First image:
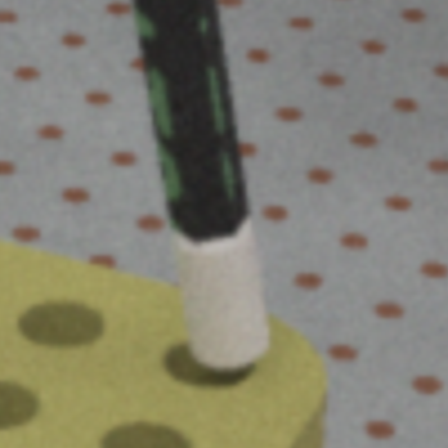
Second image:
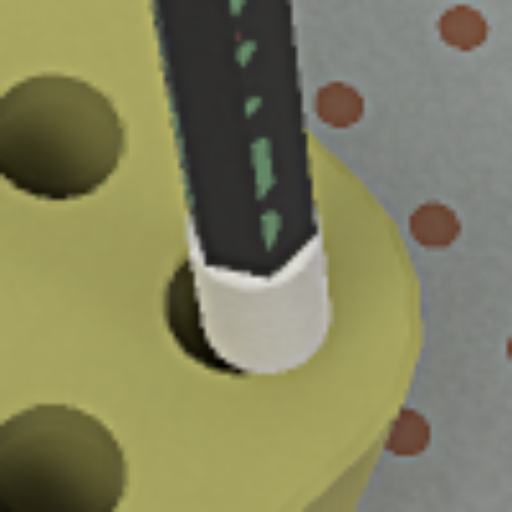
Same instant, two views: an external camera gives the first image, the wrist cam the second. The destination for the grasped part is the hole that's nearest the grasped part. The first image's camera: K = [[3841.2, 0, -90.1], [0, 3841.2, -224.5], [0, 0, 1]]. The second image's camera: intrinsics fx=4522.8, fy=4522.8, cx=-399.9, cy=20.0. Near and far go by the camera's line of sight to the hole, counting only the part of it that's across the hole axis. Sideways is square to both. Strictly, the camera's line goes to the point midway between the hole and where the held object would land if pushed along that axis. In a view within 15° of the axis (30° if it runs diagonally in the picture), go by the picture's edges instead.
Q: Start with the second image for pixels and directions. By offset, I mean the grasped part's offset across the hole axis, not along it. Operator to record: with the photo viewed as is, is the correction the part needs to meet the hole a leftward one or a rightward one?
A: Leftward
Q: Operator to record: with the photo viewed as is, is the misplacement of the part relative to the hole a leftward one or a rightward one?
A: Rightward
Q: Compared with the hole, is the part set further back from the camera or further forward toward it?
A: Further forward
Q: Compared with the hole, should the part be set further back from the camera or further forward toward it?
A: Further back
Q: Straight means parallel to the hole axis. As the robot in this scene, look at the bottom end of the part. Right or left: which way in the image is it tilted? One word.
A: right
